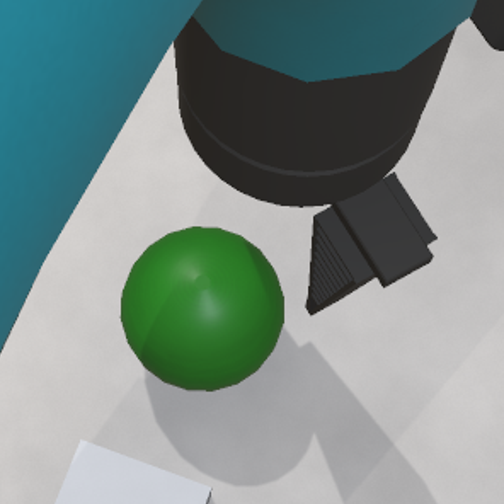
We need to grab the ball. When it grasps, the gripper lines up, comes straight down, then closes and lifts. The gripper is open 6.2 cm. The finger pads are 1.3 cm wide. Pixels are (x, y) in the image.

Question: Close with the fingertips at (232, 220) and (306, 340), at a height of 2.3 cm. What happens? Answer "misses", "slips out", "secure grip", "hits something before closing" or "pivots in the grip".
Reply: slips out
